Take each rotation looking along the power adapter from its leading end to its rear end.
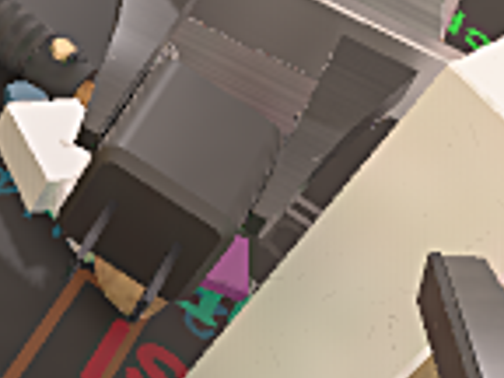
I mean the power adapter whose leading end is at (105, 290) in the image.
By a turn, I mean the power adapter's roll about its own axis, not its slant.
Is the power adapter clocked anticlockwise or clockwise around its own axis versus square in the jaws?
clockwise
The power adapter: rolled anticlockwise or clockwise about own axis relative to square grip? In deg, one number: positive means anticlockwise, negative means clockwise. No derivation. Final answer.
-7.9
